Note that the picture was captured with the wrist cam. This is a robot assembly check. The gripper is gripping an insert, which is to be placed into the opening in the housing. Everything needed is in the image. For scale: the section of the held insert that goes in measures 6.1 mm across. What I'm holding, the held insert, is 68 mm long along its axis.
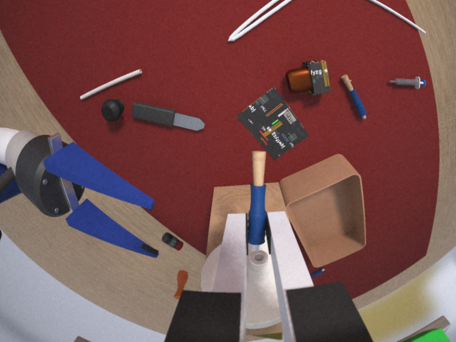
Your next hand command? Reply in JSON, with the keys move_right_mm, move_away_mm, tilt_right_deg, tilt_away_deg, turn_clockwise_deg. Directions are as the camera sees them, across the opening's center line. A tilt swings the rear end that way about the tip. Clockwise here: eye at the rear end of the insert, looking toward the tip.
{"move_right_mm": 2.2, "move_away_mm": 2.5, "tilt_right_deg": -4, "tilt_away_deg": -23, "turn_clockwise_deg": 0}
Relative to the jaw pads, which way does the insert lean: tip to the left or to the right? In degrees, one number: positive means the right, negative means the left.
-3
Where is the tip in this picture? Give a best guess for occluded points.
[255, 249]
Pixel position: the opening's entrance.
[259, 257]
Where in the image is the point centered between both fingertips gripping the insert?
[256, 223]
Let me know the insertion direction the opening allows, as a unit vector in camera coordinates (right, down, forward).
[0.07, 0.86, 0.50]
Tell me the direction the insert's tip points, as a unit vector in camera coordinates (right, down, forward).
[-0.01, 0.99, 0.13]
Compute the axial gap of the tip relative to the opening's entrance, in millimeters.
14.4
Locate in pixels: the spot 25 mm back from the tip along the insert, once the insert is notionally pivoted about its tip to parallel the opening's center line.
[255, 226]
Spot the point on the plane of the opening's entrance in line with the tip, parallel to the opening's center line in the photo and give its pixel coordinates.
[256, 260]
